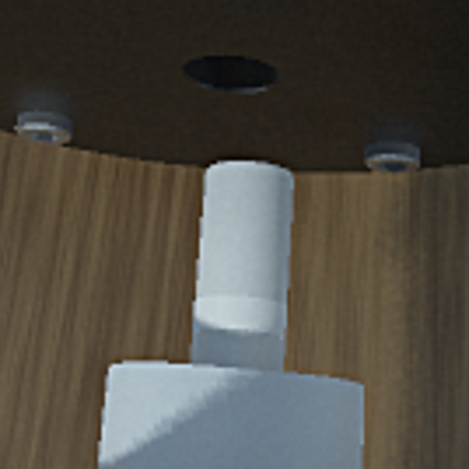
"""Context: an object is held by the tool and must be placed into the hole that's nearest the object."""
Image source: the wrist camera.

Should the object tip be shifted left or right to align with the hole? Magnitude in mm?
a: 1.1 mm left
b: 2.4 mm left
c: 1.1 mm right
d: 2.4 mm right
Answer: b
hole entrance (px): (231, 74)
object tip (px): (249, 172)
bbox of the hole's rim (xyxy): [184, 56, 279, 91]
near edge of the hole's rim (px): (232, 56)
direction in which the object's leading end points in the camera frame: [0.07, -0.90, 0.42]
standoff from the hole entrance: 10.2 mm
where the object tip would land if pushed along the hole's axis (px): (256, 71)
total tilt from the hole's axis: 2°
